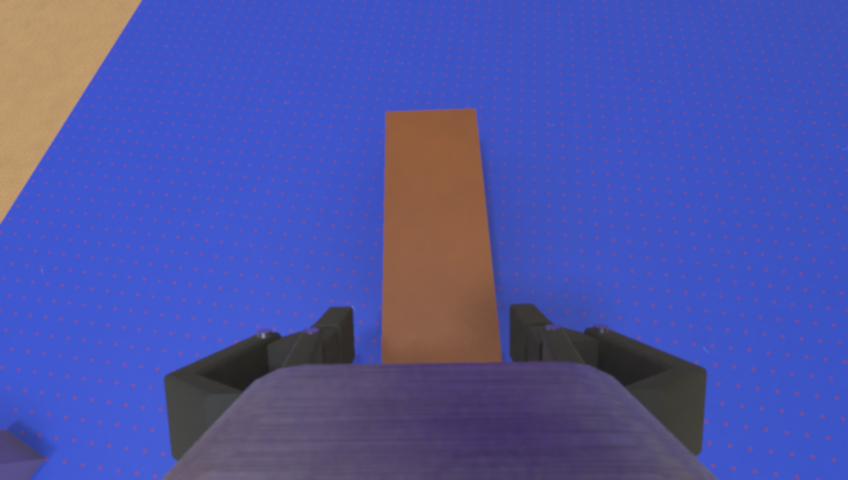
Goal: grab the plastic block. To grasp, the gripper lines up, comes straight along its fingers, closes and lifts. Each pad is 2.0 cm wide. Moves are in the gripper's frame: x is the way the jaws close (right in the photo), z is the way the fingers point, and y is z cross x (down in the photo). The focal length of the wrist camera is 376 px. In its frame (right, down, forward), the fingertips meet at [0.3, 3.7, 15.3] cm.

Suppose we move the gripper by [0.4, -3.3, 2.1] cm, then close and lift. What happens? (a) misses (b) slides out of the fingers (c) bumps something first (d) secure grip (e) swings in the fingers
a

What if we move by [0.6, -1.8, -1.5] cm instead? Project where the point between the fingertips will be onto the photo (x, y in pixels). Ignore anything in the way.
[448, 298]

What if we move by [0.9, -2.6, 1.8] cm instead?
[450, 260]
